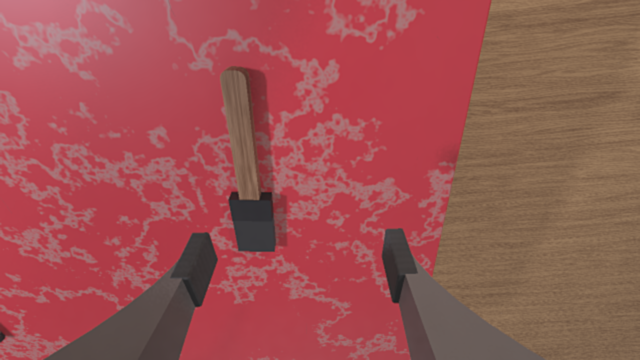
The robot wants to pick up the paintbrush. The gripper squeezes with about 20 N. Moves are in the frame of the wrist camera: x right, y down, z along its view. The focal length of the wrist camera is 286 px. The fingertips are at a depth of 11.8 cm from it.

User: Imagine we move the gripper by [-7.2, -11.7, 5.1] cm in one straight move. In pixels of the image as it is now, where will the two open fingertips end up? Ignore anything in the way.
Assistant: [125, 29] and [243, 26]

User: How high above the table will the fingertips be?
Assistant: 2.7 cm

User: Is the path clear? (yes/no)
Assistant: yes
